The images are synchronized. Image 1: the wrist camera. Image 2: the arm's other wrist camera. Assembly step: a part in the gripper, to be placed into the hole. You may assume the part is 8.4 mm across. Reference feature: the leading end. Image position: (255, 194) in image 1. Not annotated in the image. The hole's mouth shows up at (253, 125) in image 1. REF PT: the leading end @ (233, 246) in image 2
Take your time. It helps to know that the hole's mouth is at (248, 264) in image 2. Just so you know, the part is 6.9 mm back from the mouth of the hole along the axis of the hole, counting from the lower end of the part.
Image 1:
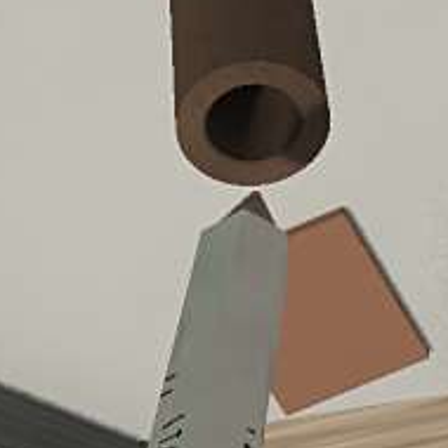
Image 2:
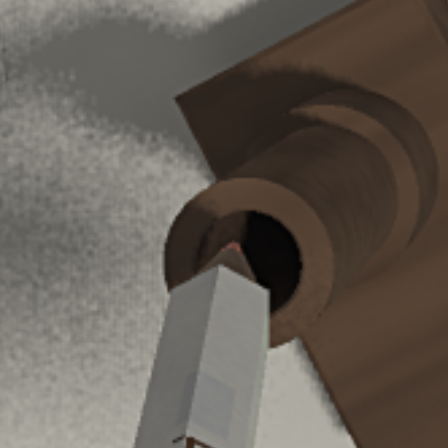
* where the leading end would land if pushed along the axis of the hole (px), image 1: (251, 148)
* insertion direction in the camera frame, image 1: [-0.12, -0.52, 0.85]
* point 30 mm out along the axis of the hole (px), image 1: (275, 347)
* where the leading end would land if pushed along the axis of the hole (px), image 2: (251, 232)
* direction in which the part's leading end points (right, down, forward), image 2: [0.01, -0.28, 0.96]
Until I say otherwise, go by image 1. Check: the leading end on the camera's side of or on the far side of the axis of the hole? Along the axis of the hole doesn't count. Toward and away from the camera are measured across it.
far side
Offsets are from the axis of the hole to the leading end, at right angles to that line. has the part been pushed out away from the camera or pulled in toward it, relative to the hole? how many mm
pushed out away from the camera, 3 mm
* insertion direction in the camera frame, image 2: [0.14, -0.03, 0.99]
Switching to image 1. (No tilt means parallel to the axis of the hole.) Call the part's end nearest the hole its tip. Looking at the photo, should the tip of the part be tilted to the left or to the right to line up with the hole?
To the left.
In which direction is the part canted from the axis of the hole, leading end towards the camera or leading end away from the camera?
away
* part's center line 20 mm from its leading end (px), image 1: (236, 295)
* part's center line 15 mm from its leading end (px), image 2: (217, 332)
